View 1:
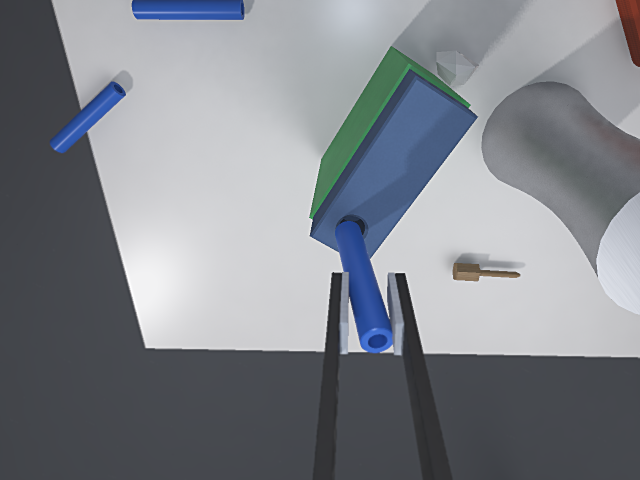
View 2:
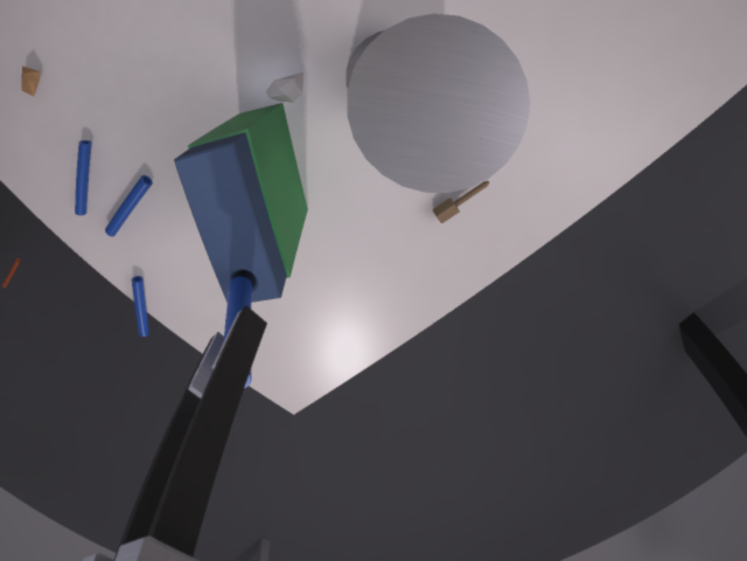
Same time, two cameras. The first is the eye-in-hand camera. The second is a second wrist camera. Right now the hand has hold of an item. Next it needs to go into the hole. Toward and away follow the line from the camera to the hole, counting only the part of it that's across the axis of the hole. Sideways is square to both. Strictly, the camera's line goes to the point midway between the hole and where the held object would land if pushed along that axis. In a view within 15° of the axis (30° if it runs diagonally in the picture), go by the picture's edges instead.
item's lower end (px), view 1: (347,232)
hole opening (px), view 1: (351,229)
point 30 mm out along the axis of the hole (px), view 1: (351,270)
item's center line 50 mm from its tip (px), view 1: (374,329)
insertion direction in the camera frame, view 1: [0.06, -0.46, 0.89]
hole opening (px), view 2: (244,281)
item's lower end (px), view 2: (240,286)
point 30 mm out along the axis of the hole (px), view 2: (226,326)
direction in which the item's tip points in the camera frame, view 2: [-0.24, -0.53, 0.81]
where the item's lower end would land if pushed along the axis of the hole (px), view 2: (241,283)
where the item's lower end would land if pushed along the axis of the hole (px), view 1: (347,229)

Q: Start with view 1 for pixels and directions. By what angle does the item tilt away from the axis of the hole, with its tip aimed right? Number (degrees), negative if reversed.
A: -9

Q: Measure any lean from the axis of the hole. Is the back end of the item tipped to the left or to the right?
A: right

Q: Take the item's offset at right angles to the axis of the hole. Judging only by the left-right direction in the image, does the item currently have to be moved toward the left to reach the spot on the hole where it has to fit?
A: No

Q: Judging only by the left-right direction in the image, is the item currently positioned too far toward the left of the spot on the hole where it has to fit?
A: Yes

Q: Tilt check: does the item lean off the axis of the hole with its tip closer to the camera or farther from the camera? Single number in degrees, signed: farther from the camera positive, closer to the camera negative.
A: -7

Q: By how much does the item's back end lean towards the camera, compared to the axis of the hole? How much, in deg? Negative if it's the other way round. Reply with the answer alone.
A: -7
